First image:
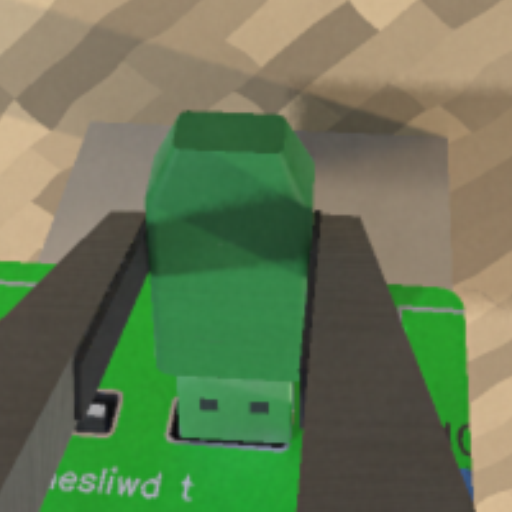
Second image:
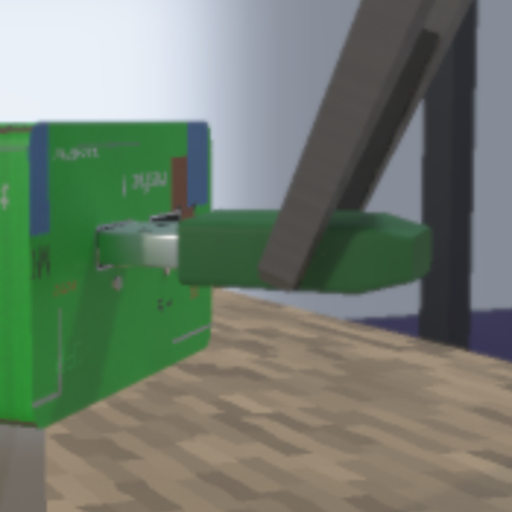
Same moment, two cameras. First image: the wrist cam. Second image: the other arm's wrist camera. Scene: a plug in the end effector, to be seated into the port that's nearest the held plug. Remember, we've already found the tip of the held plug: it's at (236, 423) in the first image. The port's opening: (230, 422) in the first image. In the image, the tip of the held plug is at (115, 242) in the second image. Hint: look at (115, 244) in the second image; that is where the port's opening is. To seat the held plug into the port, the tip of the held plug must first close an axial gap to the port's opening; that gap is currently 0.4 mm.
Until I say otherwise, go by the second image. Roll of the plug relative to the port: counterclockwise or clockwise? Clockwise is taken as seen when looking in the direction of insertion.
counterclockwise
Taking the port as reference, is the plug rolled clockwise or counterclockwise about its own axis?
counterclockwise
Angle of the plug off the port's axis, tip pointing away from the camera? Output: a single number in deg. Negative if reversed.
2
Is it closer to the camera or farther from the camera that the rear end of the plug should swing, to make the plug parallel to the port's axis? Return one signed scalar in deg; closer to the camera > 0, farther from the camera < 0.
-2
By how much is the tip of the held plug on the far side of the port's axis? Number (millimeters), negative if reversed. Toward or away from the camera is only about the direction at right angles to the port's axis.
-0.8
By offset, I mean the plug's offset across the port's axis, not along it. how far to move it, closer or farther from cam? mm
farther, 0.8 mm
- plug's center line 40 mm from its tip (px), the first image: (230, 136)
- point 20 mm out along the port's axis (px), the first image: (219, 291)
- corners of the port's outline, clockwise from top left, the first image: (177, 397), (290, 406), (285, 448), (168, 439)
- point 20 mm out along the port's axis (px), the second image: (257, 248)
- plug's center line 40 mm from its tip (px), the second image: (417, 254)
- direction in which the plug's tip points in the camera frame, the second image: [-0.85, -0.04, 0.52]
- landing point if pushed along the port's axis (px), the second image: (113, 242)
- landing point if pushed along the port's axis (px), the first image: (236, 425)
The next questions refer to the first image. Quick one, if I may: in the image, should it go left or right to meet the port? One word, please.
left
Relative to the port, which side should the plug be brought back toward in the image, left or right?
Left
